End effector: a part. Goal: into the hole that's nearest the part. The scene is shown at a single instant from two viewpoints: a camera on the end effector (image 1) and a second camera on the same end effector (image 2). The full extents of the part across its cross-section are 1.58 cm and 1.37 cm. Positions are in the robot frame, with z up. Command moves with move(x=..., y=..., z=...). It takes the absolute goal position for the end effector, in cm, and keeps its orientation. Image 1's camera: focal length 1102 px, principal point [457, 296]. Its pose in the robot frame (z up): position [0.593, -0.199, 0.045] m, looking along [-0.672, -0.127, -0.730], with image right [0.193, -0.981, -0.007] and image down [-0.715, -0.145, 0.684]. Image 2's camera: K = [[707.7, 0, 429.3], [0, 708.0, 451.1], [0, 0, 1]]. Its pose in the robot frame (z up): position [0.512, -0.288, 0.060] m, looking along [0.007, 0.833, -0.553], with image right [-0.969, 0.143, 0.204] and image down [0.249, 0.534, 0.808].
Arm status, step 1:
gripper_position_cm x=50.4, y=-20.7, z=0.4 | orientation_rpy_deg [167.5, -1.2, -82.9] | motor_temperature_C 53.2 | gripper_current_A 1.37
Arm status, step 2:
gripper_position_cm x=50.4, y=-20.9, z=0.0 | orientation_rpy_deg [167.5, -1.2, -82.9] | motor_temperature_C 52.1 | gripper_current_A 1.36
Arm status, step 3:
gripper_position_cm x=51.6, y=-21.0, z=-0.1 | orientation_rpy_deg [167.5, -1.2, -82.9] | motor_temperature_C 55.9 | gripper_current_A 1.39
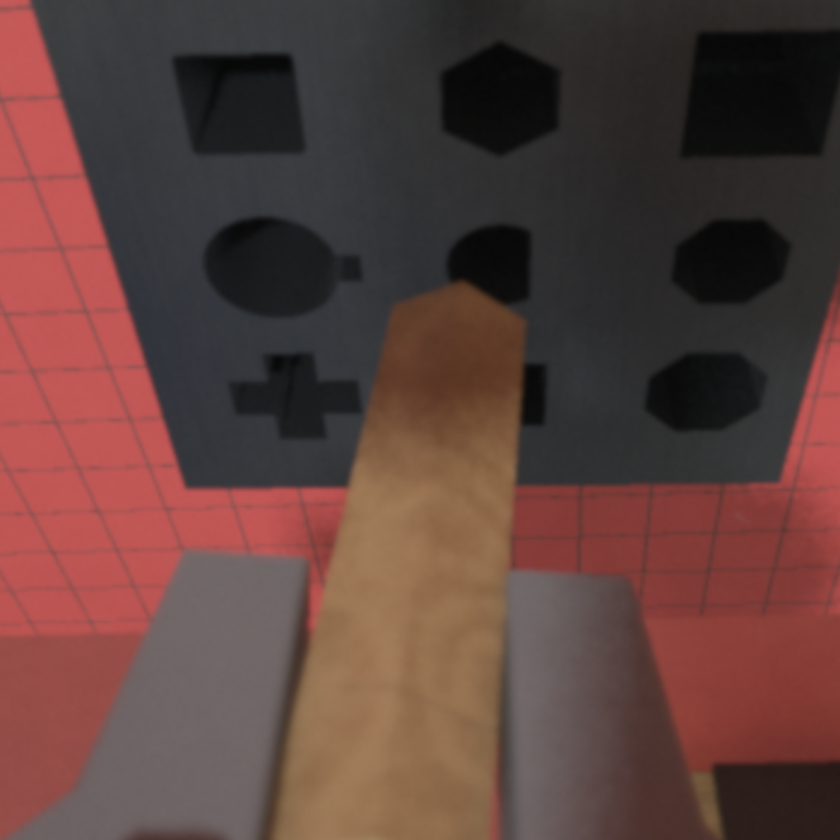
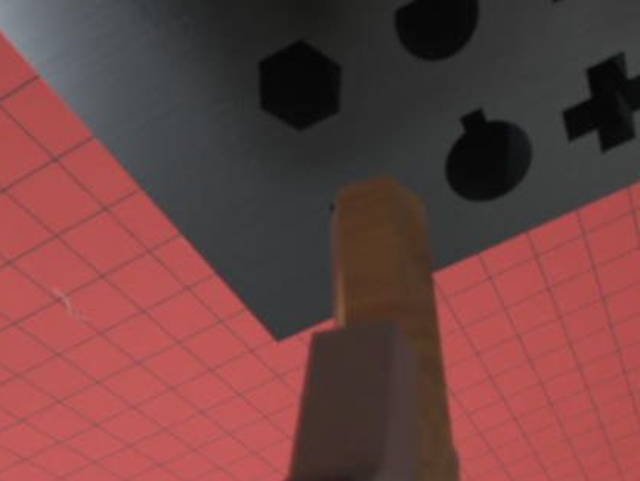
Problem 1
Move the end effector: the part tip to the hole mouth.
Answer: move(x=52.4, y=-21.4, z=-3.6)
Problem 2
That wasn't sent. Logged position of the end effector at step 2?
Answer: x=50.4, y=-20.9, z=0.0
